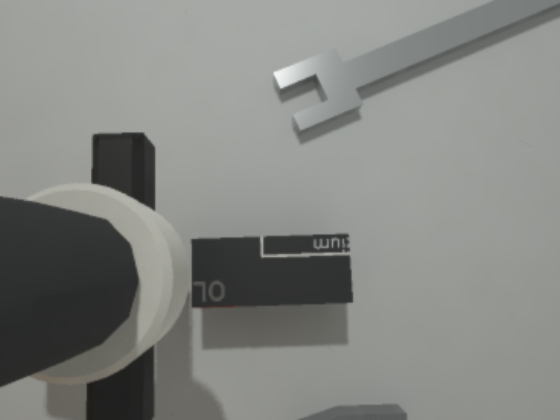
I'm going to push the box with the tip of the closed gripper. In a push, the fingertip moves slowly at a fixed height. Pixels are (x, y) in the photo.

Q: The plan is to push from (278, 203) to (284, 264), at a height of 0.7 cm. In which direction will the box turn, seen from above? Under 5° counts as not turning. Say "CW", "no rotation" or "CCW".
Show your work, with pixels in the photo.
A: In the photo, it goes mostly down.
The center of mass is at (269, 270).
The push's line passes right of the center of mass.
Pushing down, right of the center of mass, turns it clockwise.
Answer: CW
